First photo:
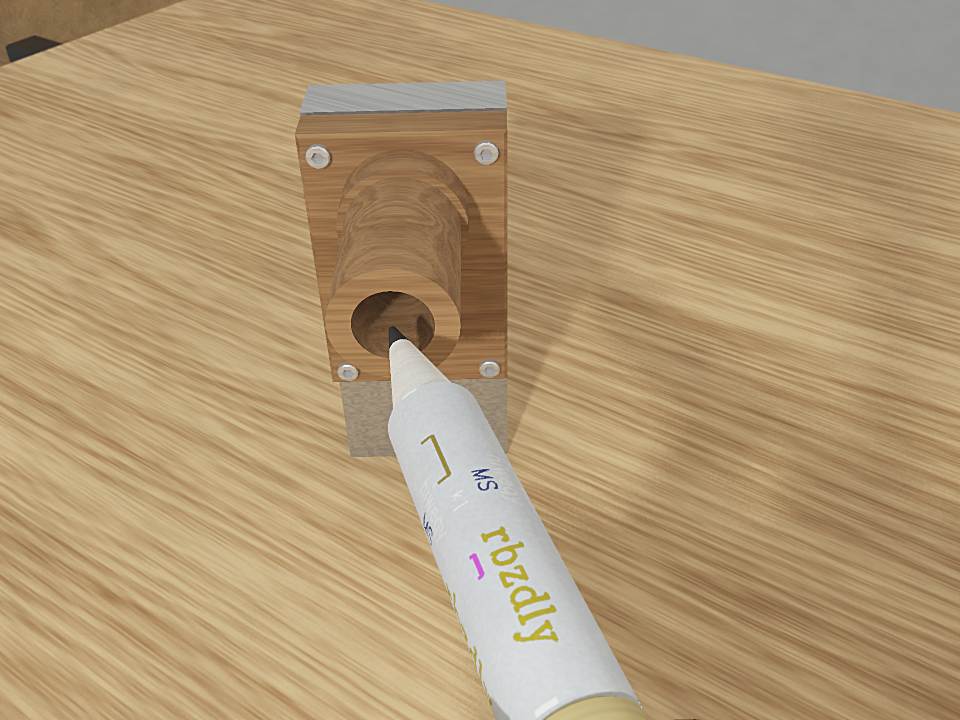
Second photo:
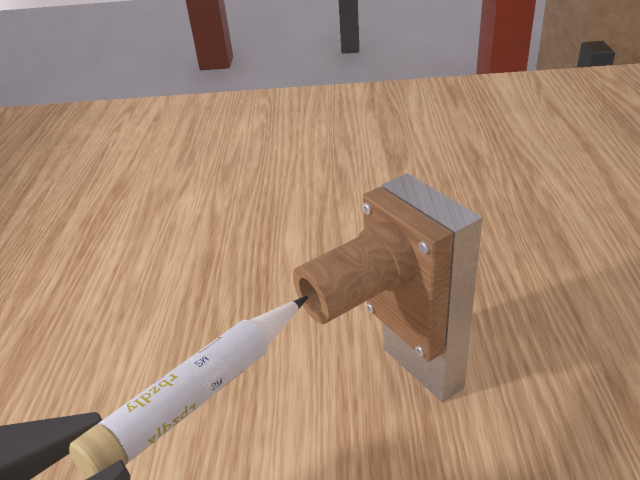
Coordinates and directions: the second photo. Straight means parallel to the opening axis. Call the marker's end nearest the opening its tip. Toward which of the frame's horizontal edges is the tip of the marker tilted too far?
Toward the top edge
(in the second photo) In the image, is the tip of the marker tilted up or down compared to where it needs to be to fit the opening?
up
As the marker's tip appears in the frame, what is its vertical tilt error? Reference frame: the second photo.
Tip tilted up
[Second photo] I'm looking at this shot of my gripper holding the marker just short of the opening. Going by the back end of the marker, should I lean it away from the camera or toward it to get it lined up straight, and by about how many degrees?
Away from the camera, 16°
